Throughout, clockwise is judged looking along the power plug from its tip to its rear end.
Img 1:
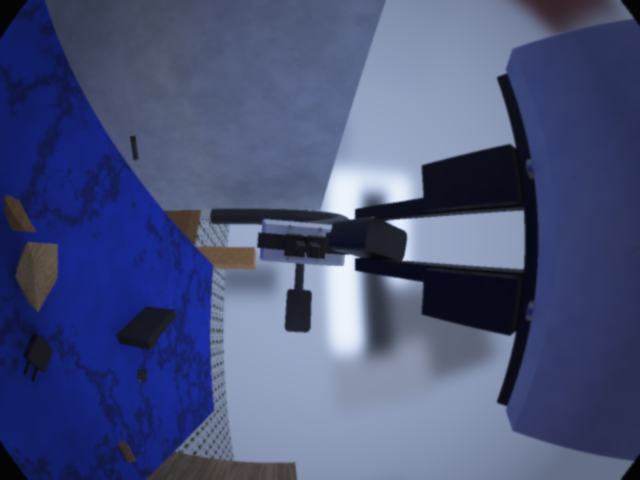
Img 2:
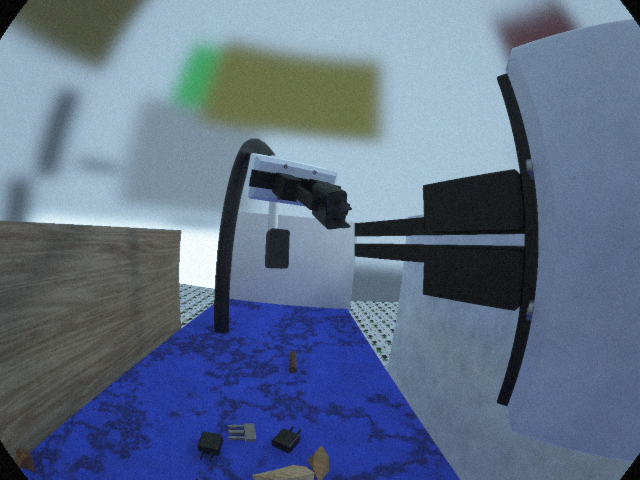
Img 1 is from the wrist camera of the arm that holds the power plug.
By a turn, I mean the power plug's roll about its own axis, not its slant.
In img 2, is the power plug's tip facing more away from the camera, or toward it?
toward

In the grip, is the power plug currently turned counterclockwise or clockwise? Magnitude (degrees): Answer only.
counterclockwise, 14°

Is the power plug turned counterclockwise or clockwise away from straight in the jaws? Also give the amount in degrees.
counterclockwise, 14°
